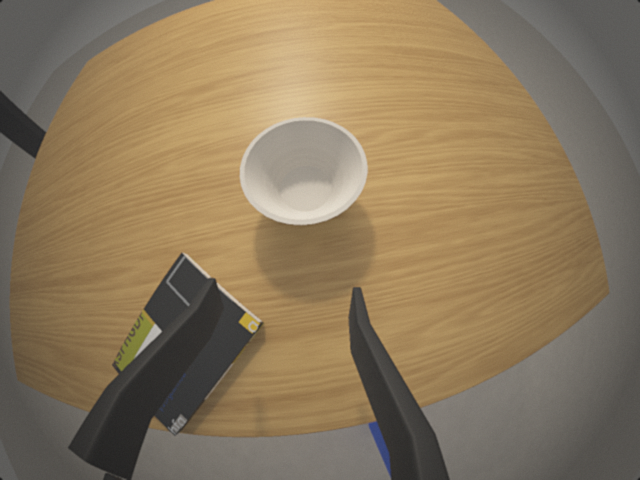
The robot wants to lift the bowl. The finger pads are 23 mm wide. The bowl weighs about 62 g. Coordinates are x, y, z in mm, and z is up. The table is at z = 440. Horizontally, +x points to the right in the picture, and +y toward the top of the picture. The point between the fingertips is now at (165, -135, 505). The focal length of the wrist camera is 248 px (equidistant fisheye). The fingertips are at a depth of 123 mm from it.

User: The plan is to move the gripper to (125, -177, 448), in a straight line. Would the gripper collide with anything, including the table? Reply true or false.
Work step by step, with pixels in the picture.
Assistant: Path of the gripper's tip: (282, 300) to (241, 355)
Height above the table: 65 mm to 8 mm
After 65 mm, a finger hits the notebook at (204, 348).
Answer: true

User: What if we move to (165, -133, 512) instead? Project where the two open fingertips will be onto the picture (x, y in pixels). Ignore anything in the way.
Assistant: (215, 290) and (351, 300)

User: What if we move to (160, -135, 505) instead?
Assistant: (211, 293) and (340, 302)
